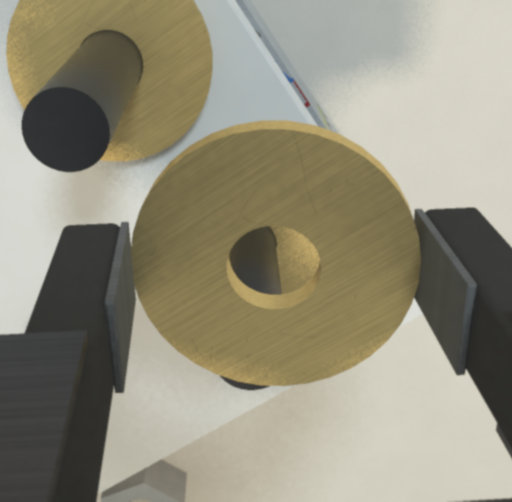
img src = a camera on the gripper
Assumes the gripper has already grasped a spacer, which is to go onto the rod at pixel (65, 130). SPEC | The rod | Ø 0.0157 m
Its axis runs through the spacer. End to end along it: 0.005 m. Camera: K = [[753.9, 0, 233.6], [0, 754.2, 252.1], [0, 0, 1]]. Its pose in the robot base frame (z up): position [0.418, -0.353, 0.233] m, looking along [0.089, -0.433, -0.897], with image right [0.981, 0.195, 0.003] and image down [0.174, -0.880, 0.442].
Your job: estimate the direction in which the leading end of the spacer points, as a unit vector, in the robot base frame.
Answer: [0.07, 0.03, -1.00]
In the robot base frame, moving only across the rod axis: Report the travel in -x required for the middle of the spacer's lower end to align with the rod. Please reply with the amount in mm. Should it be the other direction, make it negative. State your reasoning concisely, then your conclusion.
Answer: Move right ≈ -40.4 mm, along [1.00, -0.02, 0.00]
Move away from the camera ≈ -11.5 mm, along [-0.02, -1.00, 0.00]
x: -40.4 × 1.0 + -11.5 × -0.02 = -40.2 mm
Answer: 40.2
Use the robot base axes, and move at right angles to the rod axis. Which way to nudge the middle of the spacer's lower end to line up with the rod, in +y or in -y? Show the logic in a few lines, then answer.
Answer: Move right ≈ -40.4 mm, along [1.00, -0.02, 0.00]
Move away from the camera ≈ -11.5 mm, along [-0.02, -1.00, 0.00]
y: -40.4 × -0.02 + -11.5 × -1.0 = 12.3 mm
Answer: +y
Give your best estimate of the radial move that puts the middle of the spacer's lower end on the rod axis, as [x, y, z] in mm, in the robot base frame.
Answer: [-40.2, 12.3, 0.0]
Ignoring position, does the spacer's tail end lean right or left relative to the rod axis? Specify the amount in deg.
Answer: Left, 4°
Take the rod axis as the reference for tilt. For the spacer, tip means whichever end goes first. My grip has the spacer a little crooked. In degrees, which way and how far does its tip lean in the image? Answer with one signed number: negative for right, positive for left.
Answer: -4°
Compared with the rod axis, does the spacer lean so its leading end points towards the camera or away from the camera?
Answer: Towards
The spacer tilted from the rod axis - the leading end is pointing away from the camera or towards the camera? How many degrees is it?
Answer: Towards, 2°
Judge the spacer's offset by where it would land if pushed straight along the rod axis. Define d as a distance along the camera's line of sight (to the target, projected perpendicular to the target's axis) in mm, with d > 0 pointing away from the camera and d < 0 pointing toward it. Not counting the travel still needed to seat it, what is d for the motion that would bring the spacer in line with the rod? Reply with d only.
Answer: -11.5
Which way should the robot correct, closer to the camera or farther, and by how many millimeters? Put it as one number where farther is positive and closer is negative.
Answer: -11.5 mm
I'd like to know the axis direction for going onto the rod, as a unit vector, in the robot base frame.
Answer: [0.00, 0.00, -1.00]
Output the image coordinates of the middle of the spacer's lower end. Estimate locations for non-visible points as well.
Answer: (274, 255)
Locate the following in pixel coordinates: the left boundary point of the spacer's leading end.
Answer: (137, 223)
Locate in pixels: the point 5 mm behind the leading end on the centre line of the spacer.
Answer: (273, 268)
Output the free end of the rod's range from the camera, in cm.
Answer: 13.9 cm
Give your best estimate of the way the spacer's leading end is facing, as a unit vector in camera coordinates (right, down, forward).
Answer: [0.07, -0.45, 0.89]
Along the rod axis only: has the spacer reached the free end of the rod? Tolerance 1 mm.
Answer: No
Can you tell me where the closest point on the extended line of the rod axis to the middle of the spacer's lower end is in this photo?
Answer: (54, 148)
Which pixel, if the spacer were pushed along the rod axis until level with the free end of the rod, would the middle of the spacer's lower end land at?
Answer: (271, 232)
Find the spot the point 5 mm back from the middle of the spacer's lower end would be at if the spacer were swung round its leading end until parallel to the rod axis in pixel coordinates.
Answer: (275, 268)
